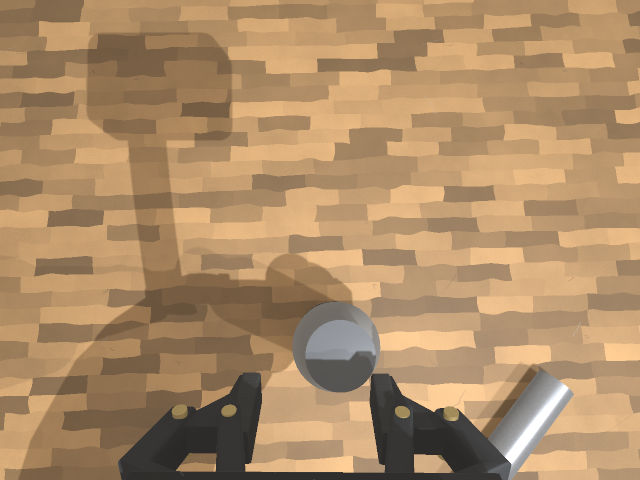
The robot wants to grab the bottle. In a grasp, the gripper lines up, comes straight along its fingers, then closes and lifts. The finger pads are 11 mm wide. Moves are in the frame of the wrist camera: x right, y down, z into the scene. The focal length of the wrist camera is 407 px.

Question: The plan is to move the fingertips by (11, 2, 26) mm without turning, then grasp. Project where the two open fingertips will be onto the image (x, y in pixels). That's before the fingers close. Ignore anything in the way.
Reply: (297, 369) and (389, 370)

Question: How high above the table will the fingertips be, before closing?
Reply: 106 mm

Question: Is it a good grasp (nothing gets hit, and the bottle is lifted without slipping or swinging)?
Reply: Yes

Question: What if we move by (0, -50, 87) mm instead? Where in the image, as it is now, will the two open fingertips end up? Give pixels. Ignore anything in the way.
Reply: (283, 245) and (351, 245)

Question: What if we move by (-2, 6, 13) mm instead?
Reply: (260, 389) and (359, 390)
